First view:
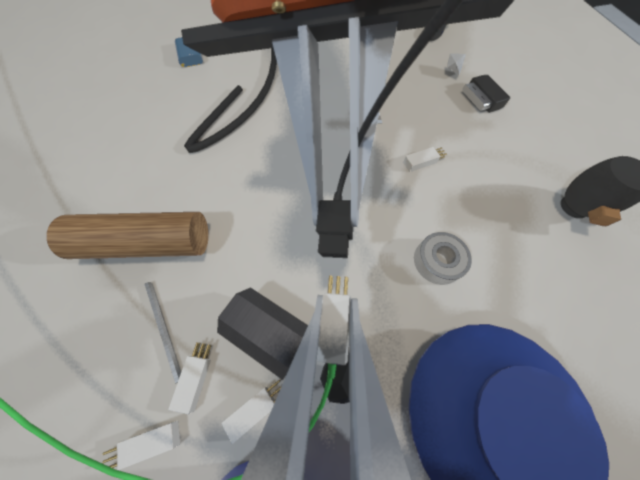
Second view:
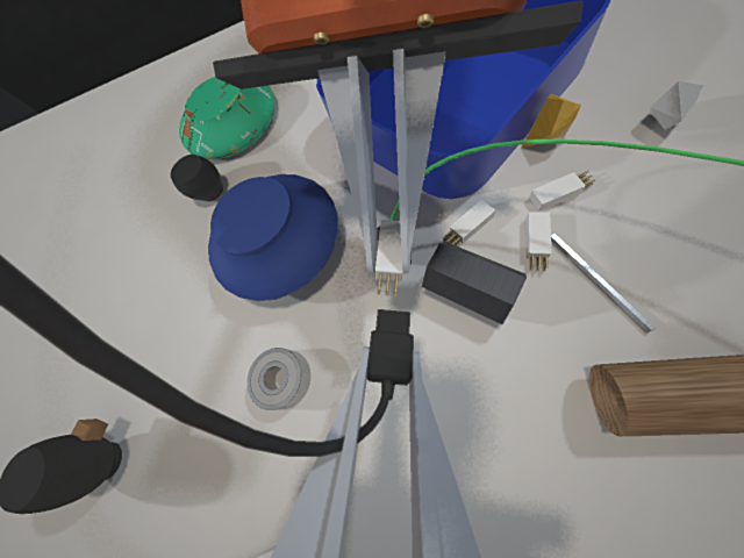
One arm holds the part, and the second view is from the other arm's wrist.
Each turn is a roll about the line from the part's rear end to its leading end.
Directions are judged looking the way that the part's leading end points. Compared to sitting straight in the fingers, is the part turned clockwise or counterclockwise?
Counterclockwise
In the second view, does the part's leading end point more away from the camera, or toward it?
Toward
